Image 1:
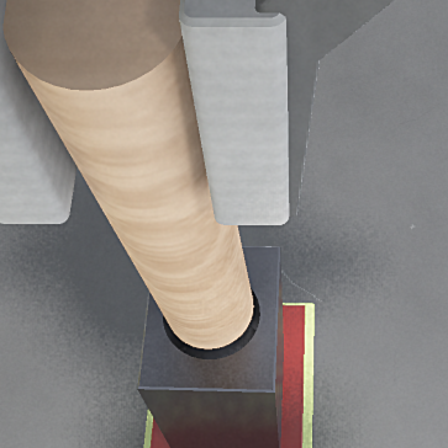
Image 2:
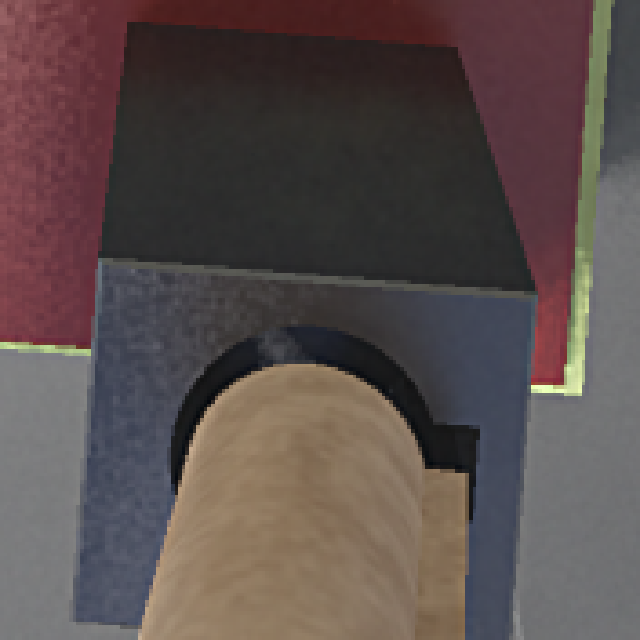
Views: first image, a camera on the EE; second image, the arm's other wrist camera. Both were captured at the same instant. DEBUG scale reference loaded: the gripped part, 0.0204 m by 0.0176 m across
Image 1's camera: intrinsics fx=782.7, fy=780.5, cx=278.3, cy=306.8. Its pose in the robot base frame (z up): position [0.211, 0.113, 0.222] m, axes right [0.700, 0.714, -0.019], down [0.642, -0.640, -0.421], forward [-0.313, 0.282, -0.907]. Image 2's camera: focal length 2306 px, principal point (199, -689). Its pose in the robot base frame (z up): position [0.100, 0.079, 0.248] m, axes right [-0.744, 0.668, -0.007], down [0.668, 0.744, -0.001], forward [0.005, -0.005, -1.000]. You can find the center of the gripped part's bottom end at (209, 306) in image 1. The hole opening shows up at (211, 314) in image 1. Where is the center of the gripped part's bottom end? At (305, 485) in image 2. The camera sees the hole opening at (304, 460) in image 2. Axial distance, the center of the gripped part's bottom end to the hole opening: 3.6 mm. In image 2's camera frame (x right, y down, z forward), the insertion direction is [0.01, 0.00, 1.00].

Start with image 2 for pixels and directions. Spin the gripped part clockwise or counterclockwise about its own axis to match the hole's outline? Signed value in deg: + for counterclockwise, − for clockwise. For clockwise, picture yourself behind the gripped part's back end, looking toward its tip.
-1
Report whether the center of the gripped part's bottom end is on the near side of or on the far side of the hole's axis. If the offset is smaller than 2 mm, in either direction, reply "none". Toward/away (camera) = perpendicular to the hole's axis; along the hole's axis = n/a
none
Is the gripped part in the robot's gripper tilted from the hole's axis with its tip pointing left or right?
right
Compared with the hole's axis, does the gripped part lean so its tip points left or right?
right
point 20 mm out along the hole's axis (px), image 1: (200, 268)
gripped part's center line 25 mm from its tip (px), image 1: (192, 261)
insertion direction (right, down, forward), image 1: [0.02, 0.42, 0.91]
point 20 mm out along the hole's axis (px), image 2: (315, 612)
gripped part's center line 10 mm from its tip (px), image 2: (294, 556)
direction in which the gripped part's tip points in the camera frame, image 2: [0.12, 0.02, 0.99]
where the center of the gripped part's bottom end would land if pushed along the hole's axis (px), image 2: (303, 460)
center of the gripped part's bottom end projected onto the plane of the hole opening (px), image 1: (211, 314)
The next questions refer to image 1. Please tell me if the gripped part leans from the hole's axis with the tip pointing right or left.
right
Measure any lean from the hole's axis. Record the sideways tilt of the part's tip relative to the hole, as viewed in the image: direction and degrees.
Right, 3°
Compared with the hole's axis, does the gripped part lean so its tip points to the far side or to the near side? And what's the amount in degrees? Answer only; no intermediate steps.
6 degrees to the far side
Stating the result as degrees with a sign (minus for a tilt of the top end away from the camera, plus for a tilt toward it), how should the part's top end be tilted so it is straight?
-6°
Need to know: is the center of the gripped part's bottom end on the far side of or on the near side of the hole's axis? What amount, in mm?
0.0 mm
